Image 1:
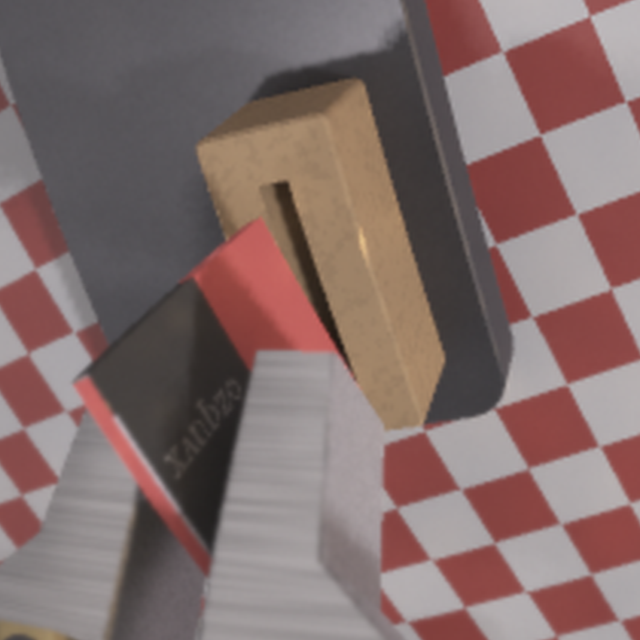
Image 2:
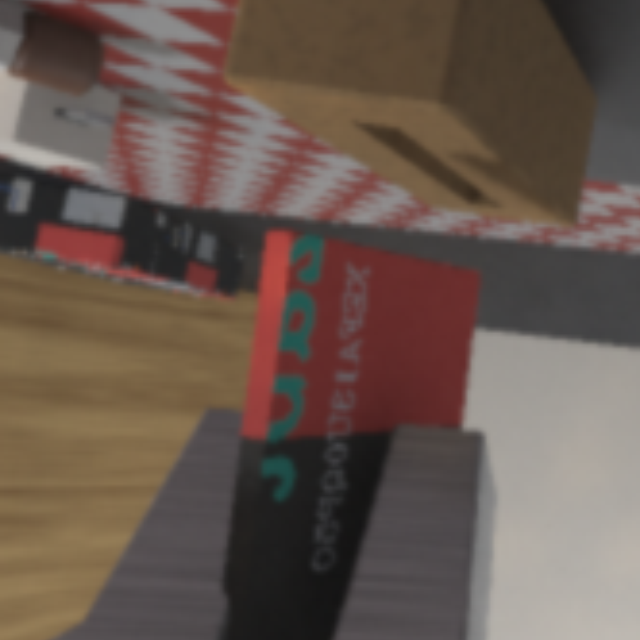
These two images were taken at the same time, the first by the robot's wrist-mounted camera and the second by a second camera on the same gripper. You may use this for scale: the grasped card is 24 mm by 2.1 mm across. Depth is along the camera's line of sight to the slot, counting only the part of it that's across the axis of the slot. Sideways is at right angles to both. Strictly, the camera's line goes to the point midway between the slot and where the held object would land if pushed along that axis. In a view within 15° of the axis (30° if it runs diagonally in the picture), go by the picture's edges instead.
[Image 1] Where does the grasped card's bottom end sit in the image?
(312, 324)

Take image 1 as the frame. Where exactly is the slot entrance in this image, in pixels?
(309, 292)

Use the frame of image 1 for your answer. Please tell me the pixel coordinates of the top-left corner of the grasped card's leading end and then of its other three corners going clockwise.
(245, 223), (261, 215), (379, 418), (363, 424)

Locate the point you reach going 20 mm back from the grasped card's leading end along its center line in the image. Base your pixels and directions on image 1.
(231, 429)

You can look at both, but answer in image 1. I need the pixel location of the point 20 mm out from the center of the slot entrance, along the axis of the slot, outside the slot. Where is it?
(245, 393)

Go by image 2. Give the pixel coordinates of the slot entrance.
(439, 172)

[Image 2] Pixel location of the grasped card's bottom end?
(390, 253)

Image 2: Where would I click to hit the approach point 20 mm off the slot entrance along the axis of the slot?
(396, 407)

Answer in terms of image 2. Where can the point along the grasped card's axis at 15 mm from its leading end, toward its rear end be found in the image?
(368, 433)

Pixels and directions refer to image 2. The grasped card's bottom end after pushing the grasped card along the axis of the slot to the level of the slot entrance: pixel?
(406, 167)

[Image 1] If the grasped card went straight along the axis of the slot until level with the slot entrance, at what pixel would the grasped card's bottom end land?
(333, 290)

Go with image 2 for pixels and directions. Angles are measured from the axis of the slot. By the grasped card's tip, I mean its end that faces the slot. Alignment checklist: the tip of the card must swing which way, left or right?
right

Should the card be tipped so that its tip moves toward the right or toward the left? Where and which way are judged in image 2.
Its tip should move toward the right.

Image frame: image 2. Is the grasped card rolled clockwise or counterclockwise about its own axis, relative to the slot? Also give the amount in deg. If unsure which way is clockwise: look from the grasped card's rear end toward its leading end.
13 degrees counterclockwise

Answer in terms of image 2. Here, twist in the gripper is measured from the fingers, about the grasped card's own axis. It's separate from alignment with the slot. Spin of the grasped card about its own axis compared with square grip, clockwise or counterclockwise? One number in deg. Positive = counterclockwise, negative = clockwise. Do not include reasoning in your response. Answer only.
+21

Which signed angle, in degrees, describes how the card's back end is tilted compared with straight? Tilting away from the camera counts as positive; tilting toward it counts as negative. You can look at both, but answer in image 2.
+2°

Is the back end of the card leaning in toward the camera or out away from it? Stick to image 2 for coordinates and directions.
away
